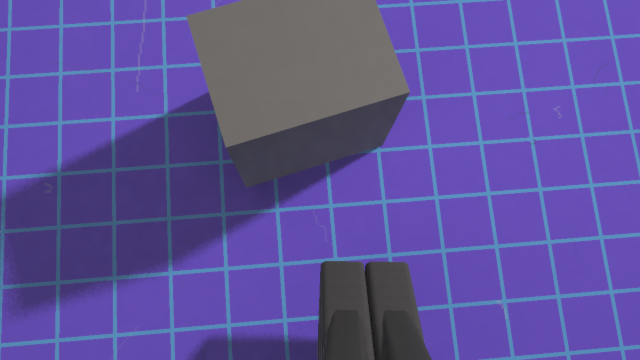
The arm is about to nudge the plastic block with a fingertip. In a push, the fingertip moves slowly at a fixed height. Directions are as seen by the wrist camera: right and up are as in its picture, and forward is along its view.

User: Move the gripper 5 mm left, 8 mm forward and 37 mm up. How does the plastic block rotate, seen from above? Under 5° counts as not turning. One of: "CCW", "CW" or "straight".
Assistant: CCW
